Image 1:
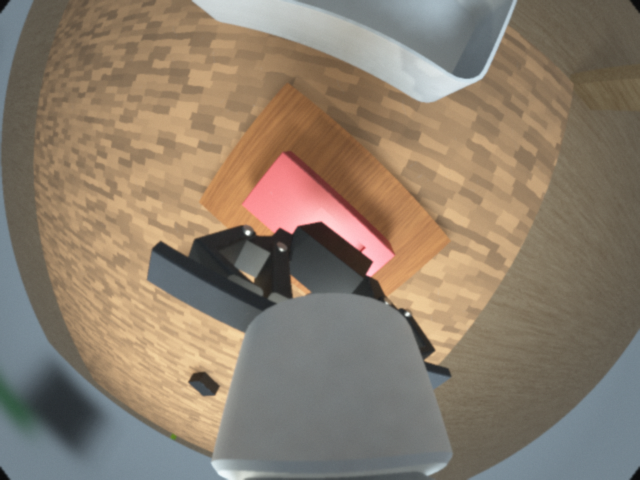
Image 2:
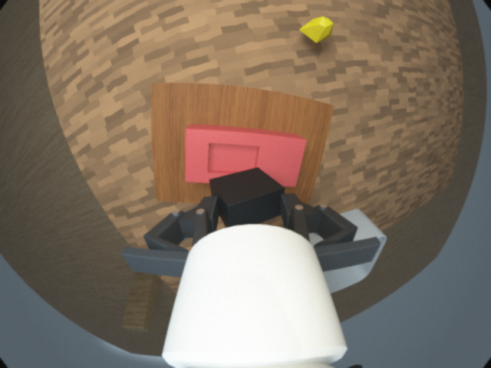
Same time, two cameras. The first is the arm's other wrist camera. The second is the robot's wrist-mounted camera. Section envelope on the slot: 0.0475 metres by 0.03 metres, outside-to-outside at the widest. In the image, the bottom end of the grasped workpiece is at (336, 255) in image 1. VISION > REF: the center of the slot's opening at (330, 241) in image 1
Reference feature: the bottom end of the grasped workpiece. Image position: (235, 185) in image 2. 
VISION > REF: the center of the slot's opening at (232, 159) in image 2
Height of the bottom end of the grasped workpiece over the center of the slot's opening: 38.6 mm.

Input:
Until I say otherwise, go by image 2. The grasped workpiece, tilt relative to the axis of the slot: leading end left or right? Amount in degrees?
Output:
18 deg left
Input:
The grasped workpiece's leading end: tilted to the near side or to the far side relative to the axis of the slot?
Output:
near side
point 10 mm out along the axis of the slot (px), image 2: (233, 163)
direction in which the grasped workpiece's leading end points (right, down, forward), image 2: [-0.45, -0.45, 0.77]
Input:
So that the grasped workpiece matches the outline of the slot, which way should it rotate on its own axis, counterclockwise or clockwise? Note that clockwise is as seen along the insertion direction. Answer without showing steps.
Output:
clockwise
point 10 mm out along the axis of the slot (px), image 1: (330, 245)
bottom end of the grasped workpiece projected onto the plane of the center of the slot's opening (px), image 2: (231, 167)
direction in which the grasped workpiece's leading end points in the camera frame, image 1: [0.33, -0.14, 0.93]
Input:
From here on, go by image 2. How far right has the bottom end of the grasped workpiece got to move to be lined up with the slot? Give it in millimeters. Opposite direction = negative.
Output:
+2.8
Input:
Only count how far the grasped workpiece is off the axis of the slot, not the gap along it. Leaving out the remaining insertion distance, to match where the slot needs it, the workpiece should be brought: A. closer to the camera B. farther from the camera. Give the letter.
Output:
A
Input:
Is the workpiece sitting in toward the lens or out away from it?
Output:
out
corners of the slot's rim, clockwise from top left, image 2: (208, 142), (259, 146), (254, 175), (207, 172)
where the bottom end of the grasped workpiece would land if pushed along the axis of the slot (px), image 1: (338, 234)
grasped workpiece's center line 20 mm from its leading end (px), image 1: (326, 262)
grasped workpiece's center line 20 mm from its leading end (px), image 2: (246, 198)
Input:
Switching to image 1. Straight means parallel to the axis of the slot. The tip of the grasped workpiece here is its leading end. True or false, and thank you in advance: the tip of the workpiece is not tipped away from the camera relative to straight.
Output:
False
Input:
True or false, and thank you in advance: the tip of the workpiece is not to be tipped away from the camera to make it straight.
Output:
True
